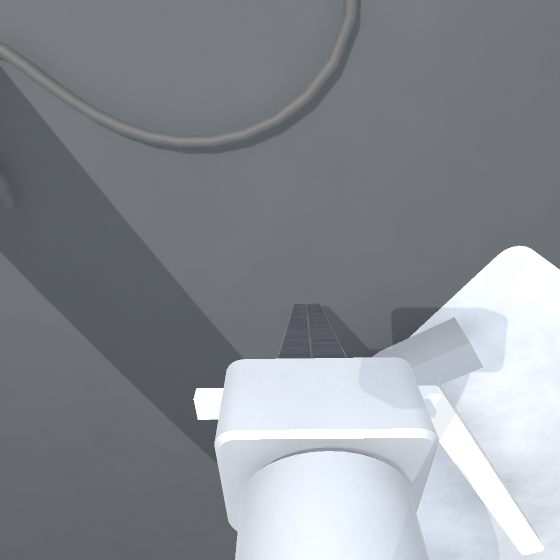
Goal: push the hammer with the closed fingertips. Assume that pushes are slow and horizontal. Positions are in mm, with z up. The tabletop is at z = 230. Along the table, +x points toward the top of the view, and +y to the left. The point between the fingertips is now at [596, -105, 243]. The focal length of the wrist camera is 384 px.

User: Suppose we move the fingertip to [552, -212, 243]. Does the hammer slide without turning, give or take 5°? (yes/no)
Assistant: no

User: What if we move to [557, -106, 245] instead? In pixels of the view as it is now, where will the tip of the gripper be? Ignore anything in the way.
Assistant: [307, 366]

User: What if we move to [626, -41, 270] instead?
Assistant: [149, 286]
